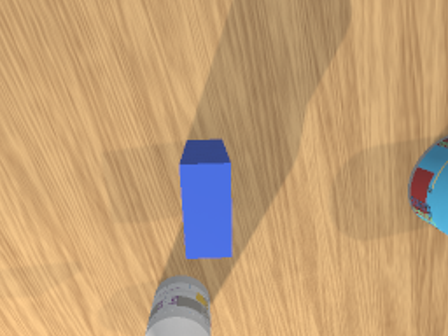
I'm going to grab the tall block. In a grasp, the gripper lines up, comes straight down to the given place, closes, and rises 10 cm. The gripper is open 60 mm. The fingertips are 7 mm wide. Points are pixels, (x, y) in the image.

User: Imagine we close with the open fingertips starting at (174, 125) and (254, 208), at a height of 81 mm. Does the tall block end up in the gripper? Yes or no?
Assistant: No
